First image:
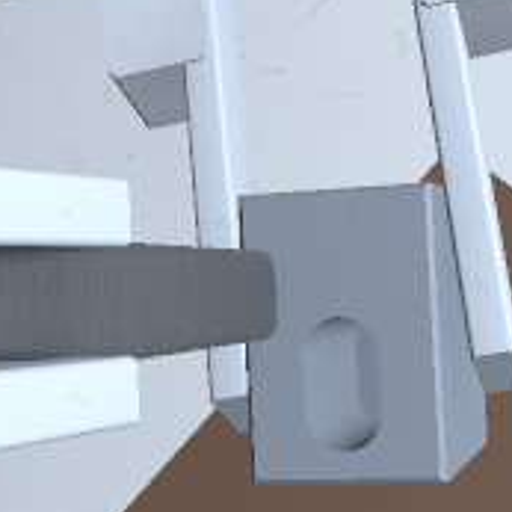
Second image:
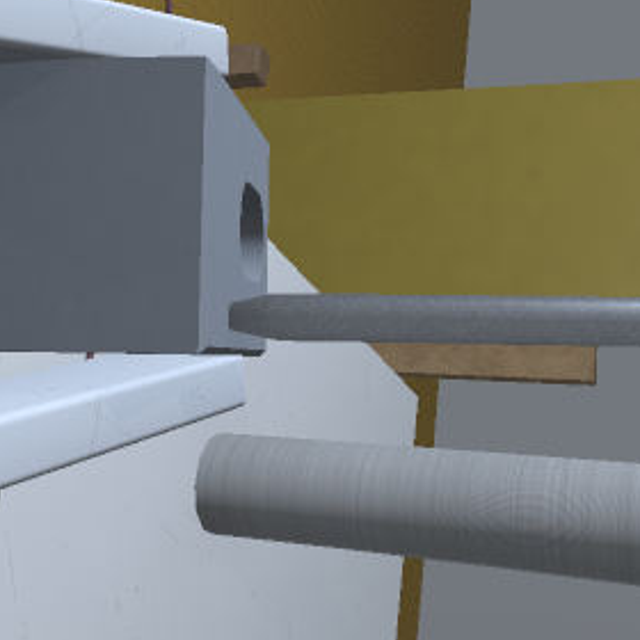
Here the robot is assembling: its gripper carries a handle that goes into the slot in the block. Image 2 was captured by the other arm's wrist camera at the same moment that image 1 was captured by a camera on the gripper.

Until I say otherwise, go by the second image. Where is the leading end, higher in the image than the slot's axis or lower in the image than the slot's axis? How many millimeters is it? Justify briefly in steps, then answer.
Leading end at [234, 317], slot at [252, 233]
Gap along the axis ≈ 0.2 mm
Pushed straight in, it lands at [232, 317]
Its miss has a component of 83.2 px down in the image
Scale that way ≈ 10.15 px/mm
Offset = 83.2 / 10.15 = 8.2 mm
Answer: lower, 8.2 mm
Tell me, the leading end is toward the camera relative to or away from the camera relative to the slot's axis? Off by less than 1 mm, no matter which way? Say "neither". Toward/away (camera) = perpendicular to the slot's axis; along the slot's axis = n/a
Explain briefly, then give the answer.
The second image: leading end at [234, 317], slot at [252, 233]
The first image: leading end at [267, 294], slot at [341, 384]
Let g be the gap along the axis, d the offset away from the second image's camera, and s the offset downward in the second image
s ≈ 8.2 mm
In the second image it looks -1.7 mm out along the axis: 0.99 g + 0.14 d - 0.01 s = -1.7
In the first image it looks -13.9 mm across the axis (down is positive): 0.98 d - 0.22 s = -13.9
Solving: g = 0.1 mm, d = -12.3 mm
Answer: toward
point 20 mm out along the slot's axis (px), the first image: [306, 396]
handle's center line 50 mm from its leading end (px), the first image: [138, 301]
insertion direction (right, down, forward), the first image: [0.33, 0.02, 0.95]
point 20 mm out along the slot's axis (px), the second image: [446, 234]
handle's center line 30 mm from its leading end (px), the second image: [566, 321]
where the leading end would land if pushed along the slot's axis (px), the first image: [267, 294]
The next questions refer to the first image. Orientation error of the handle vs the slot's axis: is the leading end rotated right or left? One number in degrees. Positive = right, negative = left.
0
